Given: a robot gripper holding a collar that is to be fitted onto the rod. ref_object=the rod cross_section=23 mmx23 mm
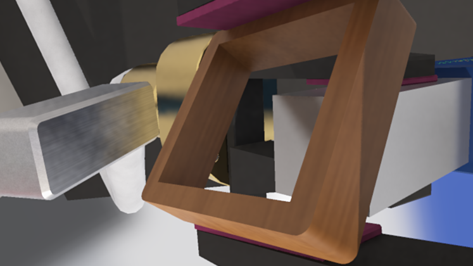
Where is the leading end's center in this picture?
(283, 132)

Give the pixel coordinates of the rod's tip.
(317, 151)

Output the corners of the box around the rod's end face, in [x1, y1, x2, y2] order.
[272, 95, 370, 217]

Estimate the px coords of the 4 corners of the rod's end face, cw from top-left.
(272, 95), (370, 98), (369, 217), (275, 192)

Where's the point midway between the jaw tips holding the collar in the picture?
(215, 120)

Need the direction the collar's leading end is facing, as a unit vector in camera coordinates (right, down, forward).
[0.71, 0.49, 0.50]

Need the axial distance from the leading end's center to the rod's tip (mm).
14

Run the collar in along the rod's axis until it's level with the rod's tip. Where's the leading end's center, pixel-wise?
(328, 121)

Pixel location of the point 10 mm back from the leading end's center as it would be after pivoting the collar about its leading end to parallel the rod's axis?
(244, 141)

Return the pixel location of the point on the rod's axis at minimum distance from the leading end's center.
(272, 165)

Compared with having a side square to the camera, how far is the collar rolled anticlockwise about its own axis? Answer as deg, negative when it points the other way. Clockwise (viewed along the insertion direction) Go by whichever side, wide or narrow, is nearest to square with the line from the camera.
29

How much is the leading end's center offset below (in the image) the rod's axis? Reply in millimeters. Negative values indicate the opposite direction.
-5

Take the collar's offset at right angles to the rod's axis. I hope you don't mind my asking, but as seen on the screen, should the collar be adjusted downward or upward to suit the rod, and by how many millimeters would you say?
Downward, 5 mm

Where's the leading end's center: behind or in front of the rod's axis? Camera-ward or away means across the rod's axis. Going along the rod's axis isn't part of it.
in front

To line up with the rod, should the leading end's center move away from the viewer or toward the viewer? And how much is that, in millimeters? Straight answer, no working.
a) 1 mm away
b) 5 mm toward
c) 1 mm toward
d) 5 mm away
d

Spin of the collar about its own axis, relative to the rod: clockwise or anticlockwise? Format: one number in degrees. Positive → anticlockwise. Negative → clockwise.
6

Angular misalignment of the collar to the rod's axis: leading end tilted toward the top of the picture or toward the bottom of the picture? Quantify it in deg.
37 degrees down

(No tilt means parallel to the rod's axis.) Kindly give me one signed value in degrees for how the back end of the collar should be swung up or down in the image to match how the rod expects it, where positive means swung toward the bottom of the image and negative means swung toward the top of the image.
+37°
